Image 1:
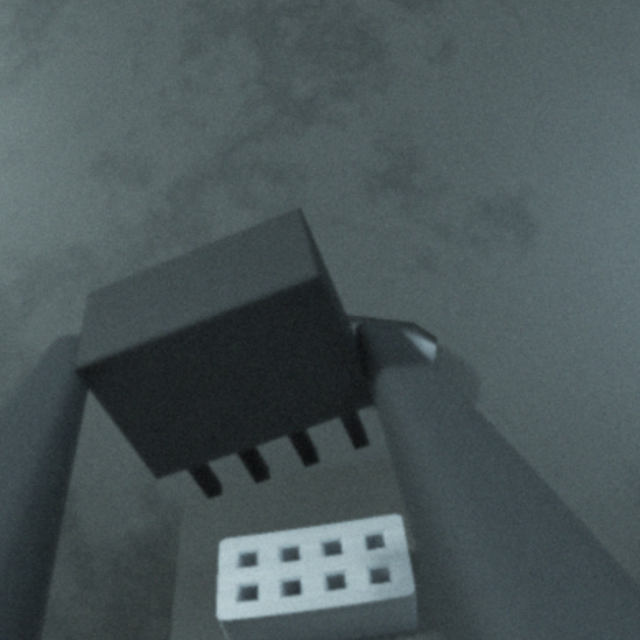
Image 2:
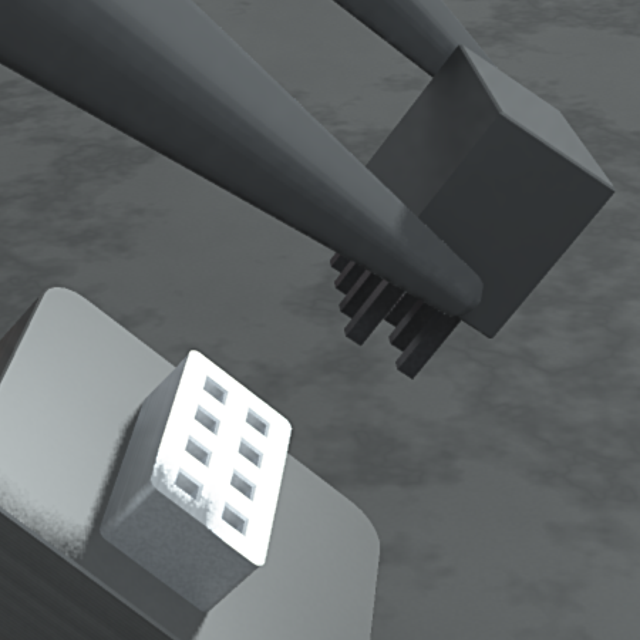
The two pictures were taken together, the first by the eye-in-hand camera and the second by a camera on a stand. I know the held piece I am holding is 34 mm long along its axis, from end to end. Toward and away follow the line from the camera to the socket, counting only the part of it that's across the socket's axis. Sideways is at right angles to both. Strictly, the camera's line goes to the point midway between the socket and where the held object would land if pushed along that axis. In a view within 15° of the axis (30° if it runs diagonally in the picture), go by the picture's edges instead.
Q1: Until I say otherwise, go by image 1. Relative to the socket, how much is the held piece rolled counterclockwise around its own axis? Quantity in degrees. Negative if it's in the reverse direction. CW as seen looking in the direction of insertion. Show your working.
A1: Across its leading end, its midline runs from x=207, y=474 to x=363, y=420
Matched to the socket, that would run from x=207, y=471 to x=364, y=424
So it's rolled about 3° counterclockwise
So: 3
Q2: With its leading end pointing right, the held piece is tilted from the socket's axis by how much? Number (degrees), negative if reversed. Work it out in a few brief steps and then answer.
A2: Leading end at x=284, y=449
30 mm back along its center line: x=203, y=307
If it were straight, that would be at x=244, y=287
The difference has a component of 44.4 px left
At about 7.51 px/mm, that's 44.4 / 7.51 = 5.9 mm
Its rear end leans asin(5.9 / 30) = 11° that way, so its leading end points right
So: 11
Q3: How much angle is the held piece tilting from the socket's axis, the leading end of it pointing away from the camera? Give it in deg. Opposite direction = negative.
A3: 3
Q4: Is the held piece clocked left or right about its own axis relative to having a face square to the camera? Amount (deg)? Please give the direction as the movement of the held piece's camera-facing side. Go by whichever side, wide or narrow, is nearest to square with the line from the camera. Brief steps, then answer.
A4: Across its leading end, its midline runs from x=207, y=474 to x=363, y=420
Square to the camera, that would run from x=210, y=490 to x=356, y=406
So it's rolled about 15° left
So: 15° left
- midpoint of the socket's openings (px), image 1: x=312, y=566
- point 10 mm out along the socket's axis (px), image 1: x=304, y=532
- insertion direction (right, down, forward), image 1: [0.21, 0.84, 0.50]
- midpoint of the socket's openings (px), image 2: x=225, y=451
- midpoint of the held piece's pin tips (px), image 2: x=369, y=317
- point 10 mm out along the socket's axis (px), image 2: x=269, y=409
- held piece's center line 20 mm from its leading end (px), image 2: x=463, y=199
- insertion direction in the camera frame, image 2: [-0.57, 0.65, 0.50]
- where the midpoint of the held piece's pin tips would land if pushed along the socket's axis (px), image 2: x=226, y=453
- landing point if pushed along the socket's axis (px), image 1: x=312, y=565
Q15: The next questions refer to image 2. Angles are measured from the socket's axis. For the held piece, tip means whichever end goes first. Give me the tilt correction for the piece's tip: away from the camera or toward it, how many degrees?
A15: Away from the camera, 9°
